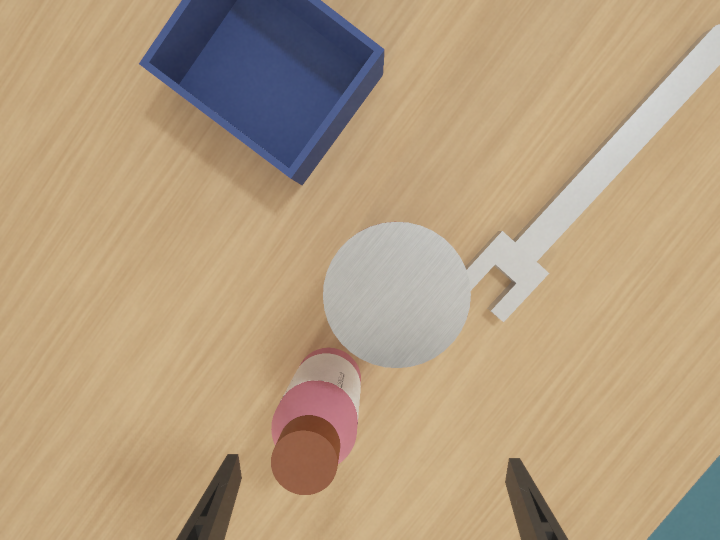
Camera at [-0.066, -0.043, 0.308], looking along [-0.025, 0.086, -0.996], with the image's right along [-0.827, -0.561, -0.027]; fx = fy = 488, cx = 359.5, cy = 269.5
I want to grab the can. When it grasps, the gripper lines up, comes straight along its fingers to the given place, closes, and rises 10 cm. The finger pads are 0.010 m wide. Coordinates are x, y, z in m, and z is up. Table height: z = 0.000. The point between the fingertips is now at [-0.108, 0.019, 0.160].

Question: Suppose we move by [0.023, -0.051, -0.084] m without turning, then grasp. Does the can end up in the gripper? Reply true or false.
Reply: true

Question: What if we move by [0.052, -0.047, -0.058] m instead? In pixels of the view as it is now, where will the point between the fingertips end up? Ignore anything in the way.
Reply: [333, 244]

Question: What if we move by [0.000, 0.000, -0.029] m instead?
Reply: [372, 430]
